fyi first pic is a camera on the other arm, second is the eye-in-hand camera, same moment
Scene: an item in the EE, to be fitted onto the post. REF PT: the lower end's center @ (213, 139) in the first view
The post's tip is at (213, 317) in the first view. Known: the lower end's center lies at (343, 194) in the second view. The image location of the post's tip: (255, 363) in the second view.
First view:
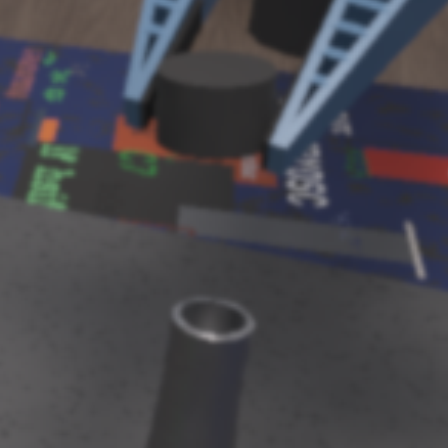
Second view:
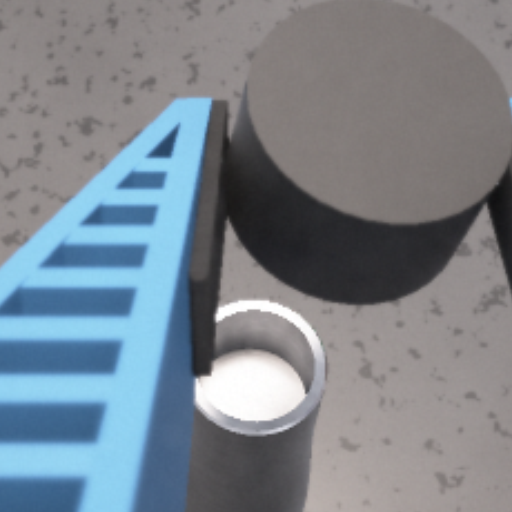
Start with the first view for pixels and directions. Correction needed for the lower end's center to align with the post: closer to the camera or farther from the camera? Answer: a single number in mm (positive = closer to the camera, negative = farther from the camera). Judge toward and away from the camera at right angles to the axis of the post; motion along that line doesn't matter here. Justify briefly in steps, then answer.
The first view: lower end at (213, 139), post at (213, 317)
The second view: lower end at (343, 194), post at (255, 363)
Let g be the gap along the axis, d the offset away from the first view's camera, and s the offset to the right in the first view
s ≈ -6.3 mm
In the first view it looks 38.0 mm out along the axis: 0.88 g + 0.47 d = 38.0
In the second view it looks 18.2 mm out along the axis: 0.41 g - 0.86 d - 0.32 s = 18.2
Solving: g = 42.4 mm, d = 1.4 mm
Answer: 1.4

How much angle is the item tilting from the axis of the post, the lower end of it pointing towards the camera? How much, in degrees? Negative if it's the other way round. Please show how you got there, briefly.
If it were straight, the item would be seen about 68° from end-on
It's seen about 70° from end-on
Its rear end leans 70 - 68 = 2° farther from the camera, so its lower end points closer to the camera
Answer: 2

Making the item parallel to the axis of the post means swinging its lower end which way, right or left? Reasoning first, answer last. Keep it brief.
Lower end at (213, 139)
10 mm back along its center line: (215, 95)
If it were straight, that would be at (220, 96)
The difference has a component of 4.9 px left
At about 4.71 px/mm, that's 4.9 / 4.71 = 1.0 mm
Its rear end leans asin(1.0 / 10) = 6° that way, so its lower end points right
Answer: left
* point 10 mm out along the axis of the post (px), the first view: (219, 278)
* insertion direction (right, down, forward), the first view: [-0.08, 0.88, 0.48]
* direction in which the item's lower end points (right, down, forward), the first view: [0.02, 0.90, 0.44]
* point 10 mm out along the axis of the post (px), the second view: (260, 330)
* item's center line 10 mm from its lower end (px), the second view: (367, 140)
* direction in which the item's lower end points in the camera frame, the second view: [-0.19, 0.56, 0.81]
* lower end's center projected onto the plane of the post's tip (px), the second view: (305, 364)
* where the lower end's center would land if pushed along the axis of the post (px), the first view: (186, 309)

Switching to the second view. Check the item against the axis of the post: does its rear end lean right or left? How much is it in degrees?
6° right

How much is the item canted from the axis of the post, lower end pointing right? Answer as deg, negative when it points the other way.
-6
